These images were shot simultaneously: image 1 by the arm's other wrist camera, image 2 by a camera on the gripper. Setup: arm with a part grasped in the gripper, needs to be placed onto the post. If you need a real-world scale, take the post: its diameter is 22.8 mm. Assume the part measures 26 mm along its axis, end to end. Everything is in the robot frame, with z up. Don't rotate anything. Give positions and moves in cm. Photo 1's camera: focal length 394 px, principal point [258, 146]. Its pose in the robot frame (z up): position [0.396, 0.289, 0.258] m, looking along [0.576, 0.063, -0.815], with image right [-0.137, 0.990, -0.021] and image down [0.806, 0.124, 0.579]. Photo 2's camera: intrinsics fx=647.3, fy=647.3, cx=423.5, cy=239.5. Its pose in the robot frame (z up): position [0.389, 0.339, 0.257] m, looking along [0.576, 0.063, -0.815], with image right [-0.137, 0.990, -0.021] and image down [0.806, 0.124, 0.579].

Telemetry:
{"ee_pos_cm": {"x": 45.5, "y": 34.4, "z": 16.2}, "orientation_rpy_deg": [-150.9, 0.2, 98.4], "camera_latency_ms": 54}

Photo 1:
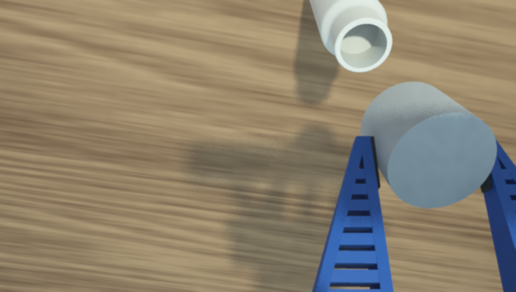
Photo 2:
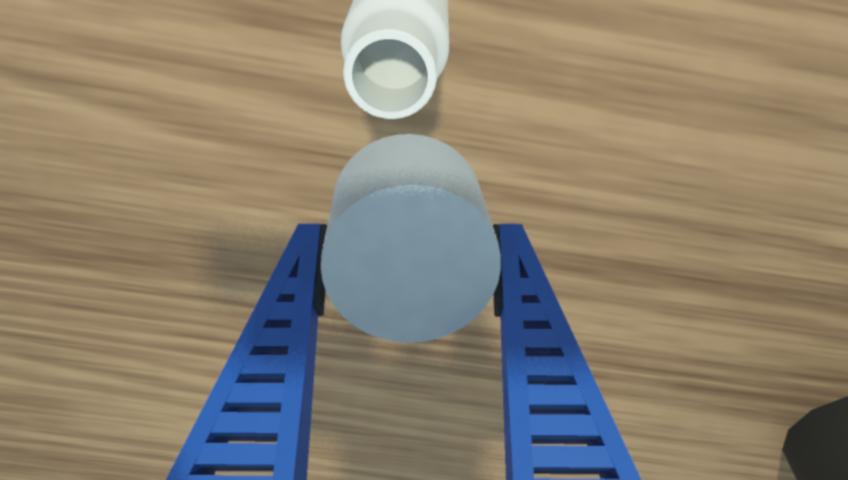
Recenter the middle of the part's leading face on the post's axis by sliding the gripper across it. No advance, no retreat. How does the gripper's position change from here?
{"x": -0.8, "y": -0.7, "z": 0.0}
